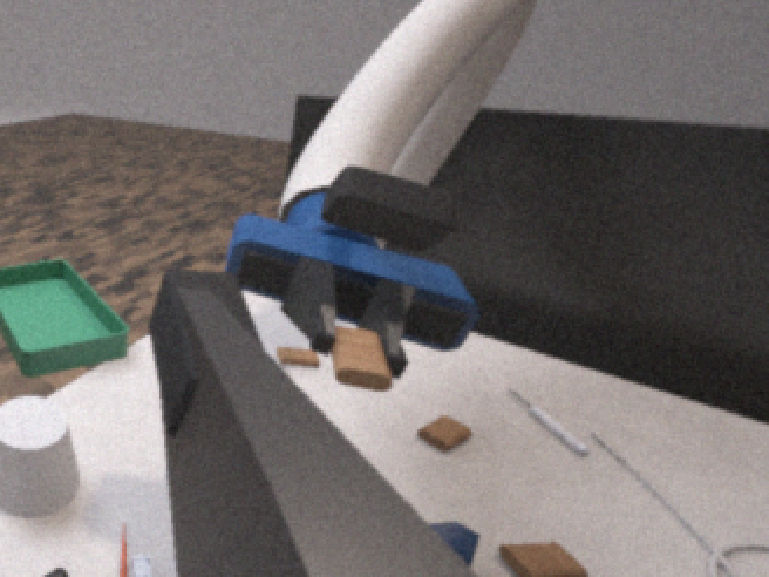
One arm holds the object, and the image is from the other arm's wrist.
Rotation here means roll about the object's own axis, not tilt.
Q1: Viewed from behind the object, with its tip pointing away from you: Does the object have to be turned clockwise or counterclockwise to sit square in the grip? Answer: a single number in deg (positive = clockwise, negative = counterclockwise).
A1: -11

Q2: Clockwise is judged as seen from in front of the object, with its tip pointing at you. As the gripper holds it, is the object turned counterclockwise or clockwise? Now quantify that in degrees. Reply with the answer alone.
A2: 11° counterclockwise
